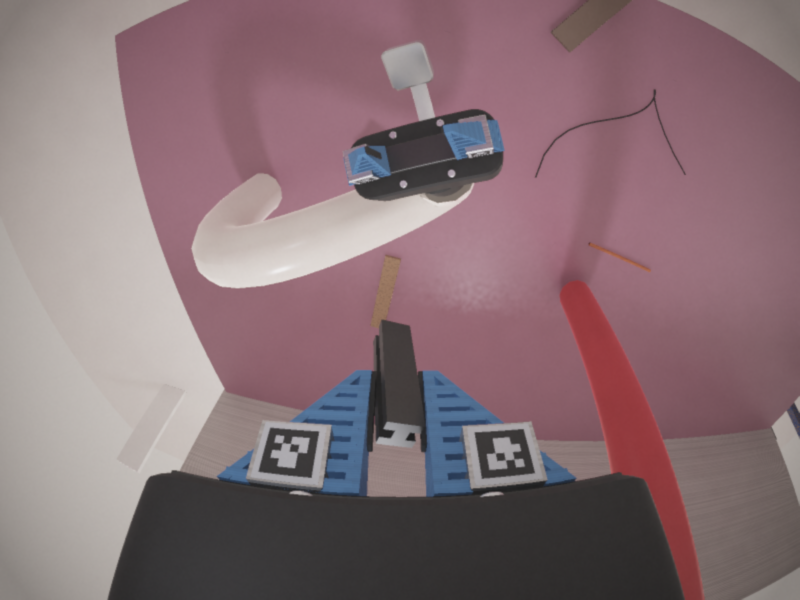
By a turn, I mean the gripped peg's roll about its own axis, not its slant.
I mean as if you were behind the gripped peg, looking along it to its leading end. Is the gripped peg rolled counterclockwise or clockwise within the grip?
Clockwise
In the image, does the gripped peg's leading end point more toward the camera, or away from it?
Away
